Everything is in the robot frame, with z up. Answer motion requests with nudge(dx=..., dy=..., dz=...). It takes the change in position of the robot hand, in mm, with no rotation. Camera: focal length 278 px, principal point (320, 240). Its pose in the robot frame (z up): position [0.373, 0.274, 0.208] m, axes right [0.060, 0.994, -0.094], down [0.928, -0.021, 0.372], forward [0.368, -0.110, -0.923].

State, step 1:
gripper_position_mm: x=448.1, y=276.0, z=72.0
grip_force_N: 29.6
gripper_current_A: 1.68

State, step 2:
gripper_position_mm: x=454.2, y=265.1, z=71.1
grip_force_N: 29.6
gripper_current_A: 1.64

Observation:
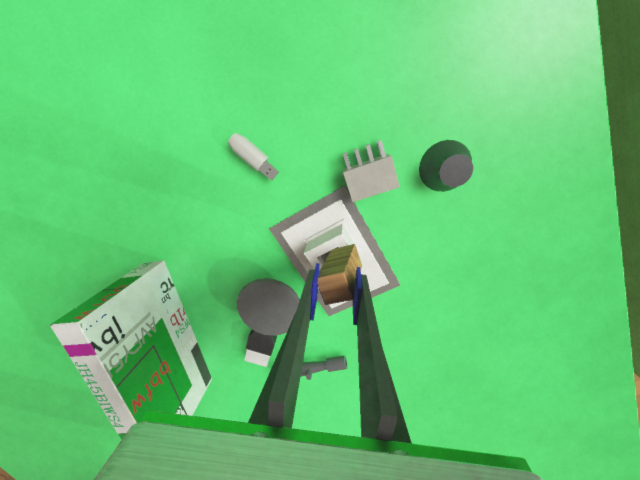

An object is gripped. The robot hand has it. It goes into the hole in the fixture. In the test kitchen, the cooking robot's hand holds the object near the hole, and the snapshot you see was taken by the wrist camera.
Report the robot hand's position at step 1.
x=448.1, y=276.0, z=72.0

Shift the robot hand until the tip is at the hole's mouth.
nudge(dx=5.8, dy=-9.8, dz=-4.9)
